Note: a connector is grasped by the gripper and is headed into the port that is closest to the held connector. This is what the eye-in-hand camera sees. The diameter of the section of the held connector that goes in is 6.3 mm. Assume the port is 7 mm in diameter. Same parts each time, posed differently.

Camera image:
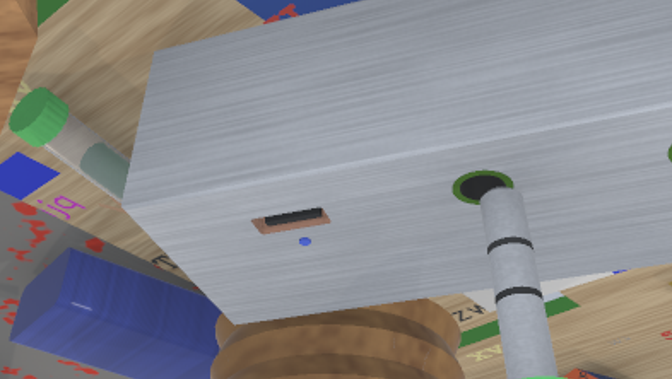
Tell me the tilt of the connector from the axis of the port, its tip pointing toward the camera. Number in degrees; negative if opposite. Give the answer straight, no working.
0

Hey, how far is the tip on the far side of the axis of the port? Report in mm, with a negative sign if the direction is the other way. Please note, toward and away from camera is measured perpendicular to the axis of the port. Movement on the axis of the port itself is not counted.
-0.8
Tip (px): (500, 194)
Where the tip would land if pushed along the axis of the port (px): (498, 183)
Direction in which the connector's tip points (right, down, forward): [0.01, -0.70, 0.71]

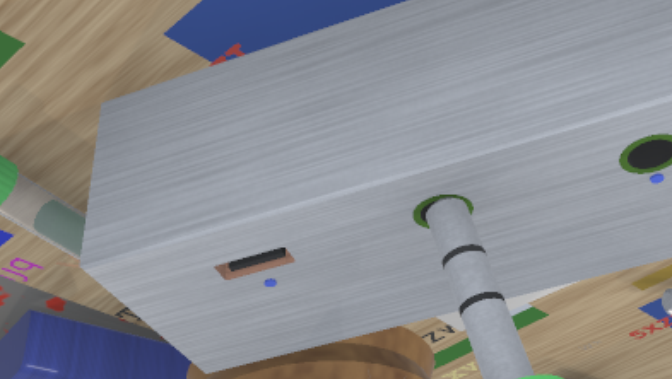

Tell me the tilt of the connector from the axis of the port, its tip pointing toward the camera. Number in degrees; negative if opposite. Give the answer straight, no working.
0

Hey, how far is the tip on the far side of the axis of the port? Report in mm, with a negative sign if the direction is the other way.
-2.1
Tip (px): (444, 206)
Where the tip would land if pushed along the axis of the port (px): (443, 203)
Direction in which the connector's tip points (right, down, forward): [-0.19, -0.66, 0.73]

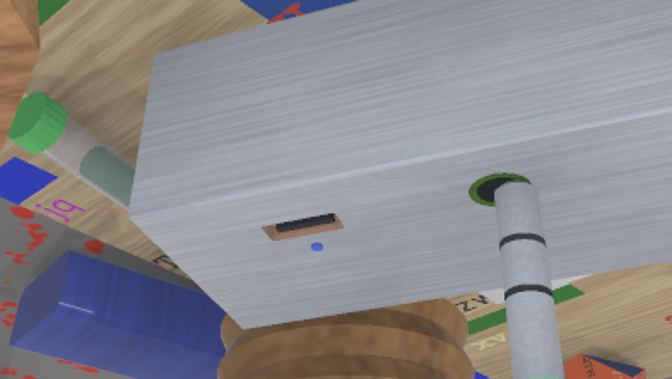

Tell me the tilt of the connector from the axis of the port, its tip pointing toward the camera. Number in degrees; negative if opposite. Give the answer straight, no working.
0

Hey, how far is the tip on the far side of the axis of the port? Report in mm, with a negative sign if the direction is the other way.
-0.3
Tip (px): (515, 188)
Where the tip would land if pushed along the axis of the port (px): (515, 186)
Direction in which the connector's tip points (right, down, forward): [0.06, -0.74, 0.67]

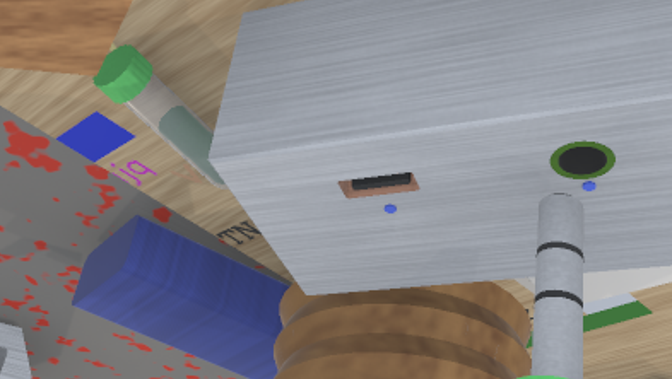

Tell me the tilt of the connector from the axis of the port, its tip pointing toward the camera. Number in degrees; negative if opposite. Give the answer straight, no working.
-2

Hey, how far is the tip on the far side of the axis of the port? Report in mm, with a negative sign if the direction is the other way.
4.5
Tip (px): (561, 201)
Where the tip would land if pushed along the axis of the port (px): (558, 180)
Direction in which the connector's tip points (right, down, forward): [0.23, -0.68, 0.70]

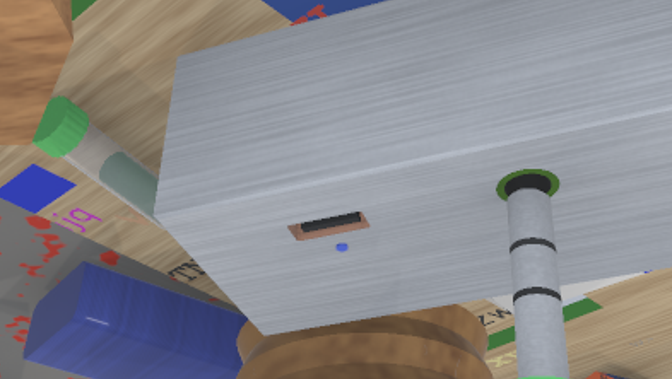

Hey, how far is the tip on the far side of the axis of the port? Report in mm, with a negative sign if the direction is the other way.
1.4
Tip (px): (528, 196)
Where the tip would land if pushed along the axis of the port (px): (527, 192)
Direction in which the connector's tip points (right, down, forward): [0.11, -0.70, 0.70]

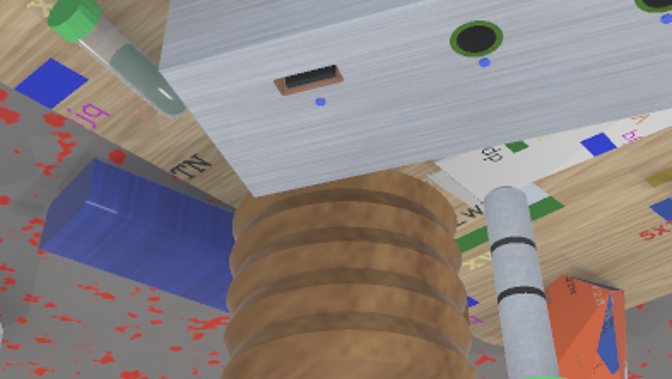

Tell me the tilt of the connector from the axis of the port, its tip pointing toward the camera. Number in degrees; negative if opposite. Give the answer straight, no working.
0

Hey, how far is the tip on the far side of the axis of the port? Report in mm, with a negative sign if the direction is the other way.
0.1
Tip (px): (504, 194)
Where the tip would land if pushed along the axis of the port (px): (476, 39)
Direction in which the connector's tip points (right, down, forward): [0.02, -0.71, 0.71]

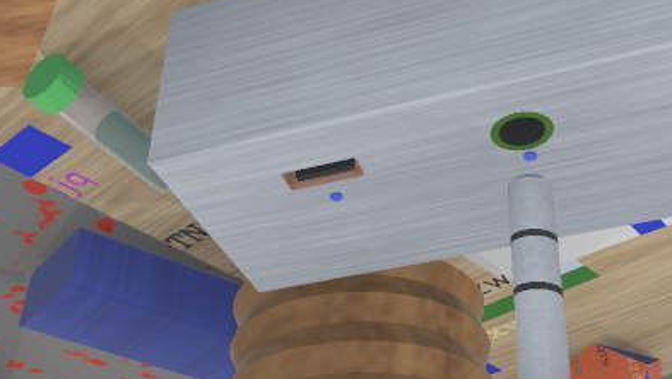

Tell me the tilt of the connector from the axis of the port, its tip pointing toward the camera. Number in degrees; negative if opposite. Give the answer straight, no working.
4

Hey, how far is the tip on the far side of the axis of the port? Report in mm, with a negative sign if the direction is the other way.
3.3
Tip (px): (529, 181)
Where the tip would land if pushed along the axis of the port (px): (521, 144)
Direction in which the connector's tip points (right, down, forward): [0.09, -0.77, 0.63]

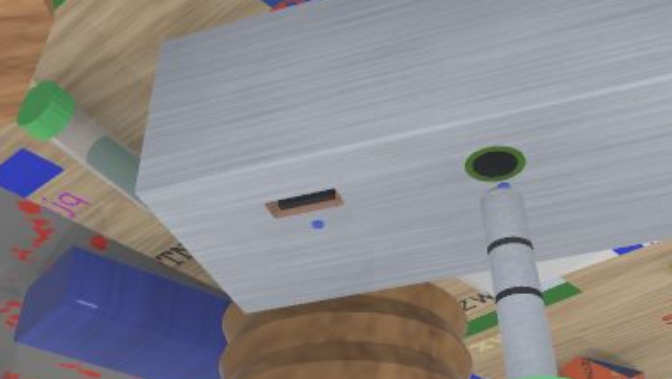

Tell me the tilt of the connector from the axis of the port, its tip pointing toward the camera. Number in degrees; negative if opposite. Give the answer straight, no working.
0

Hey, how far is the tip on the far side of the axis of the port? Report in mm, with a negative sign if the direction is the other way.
0.0
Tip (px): (500, 194)
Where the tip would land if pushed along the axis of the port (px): (495, 164)
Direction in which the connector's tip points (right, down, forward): [0.01, -0.70, 0.71]
